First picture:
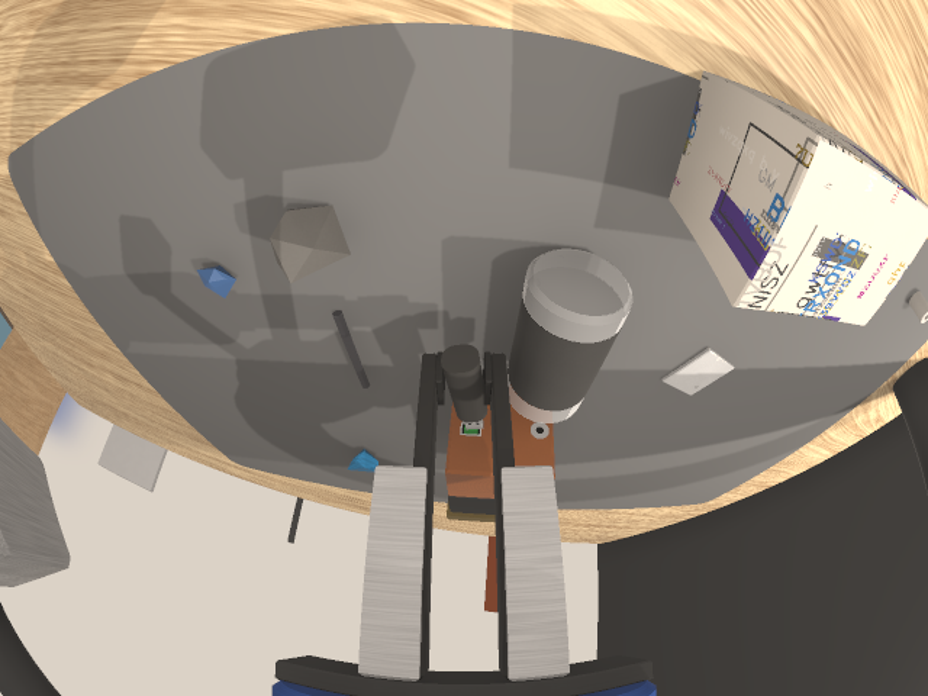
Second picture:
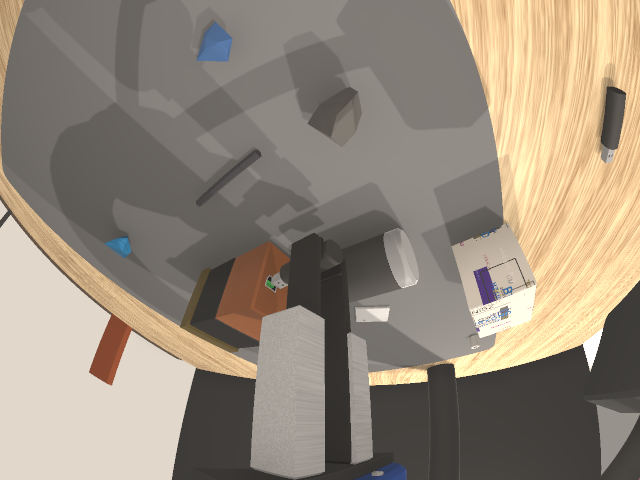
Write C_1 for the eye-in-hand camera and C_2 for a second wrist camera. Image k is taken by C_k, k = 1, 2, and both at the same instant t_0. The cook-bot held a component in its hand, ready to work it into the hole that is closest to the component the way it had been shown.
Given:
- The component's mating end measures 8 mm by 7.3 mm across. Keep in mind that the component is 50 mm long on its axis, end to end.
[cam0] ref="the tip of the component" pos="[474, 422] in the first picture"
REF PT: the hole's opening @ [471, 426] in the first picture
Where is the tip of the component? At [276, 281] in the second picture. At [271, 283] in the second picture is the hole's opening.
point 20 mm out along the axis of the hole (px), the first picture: [471, 406]
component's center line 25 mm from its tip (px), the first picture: [468, 395]
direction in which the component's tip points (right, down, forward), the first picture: [0.13, 0.62, 0.77]
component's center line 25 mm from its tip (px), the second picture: [302, 268]
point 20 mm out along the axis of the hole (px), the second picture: [294, 275]
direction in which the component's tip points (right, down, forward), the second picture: [-0.72, 0.42, 0.54]
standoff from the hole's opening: 2.1 mm
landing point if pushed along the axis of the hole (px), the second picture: [273, 282]
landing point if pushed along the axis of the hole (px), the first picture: [474, 424]
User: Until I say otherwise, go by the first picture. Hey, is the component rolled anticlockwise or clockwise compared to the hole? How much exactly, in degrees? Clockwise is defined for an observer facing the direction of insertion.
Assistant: 4 deg anticlockwise
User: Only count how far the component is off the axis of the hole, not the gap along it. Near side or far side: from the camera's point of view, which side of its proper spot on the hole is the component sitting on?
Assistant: Far side
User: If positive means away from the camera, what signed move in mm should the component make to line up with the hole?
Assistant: -1.4 mm
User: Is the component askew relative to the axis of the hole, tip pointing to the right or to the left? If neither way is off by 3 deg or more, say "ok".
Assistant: right
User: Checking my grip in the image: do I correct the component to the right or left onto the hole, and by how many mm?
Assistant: Left, 1.7 mm
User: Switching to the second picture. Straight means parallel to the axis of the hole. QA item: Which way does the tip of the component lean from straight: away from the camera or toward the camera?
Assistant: The tip leans 5° away from the camera.
